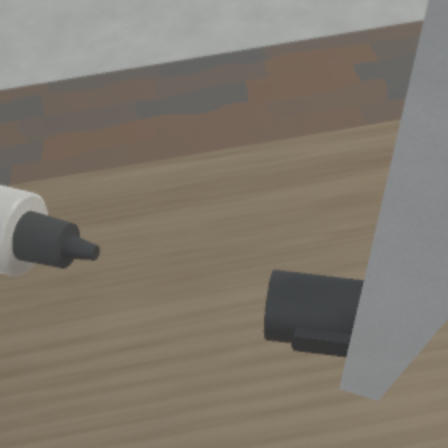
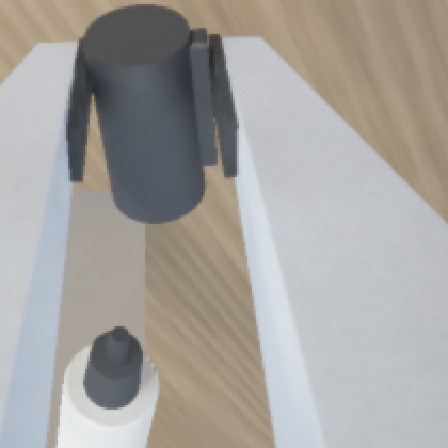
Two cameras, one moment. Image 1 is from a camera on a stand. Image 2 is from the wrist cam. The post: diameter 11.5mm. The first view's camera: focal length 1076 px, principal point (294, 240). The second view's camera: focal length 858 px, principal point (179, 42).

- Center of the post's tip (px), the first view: (96, 252)
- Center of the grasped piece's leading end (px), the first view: (269, 304)
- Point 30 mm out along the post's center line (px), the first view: (220, 284)
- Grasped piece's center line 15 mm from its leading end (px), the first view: (341, 313)
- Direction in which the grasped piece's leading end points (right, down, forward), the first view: [-0.99, -0.12, 0.09]
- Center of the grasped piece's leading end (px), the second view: (159, 189)
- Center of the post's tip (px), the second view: (120, 334)
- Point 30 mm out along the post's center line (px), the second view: (137, 235)
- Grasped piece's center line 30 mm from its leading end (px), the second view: (136, 35)
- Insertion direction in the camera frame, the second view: [-0.14, 0.76, 0.63]
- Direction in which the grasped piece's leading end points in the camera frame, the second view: [0.09, 0.81, 0.58]
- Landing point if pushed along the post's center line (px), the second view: (131, 334)
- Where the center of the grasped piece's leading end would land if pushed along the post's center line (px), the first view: (91, 259)
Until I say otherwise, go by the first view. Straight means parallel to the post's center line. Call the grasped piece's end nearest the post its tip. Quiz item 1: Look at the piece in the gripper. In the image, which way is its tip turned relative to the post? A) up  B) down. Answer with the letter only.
B
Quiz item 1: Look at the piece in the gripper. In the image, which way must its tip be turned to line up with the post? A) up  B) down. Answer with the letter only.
A
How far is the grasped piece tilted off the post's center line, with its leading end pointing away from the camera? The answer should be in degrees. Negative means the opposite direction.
-12
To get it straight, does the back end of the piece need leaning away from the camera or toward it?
Toward the camera
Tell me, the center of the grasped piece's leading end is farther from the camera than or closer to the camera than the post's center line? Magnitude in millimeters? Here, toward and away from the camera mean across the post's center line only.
Closer, 1.4 mm
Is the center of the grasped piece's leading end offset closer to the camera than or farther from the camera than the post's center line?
Closer
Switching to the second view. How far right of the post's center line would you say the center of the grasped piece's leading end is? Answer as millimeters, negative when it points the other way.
+2.2
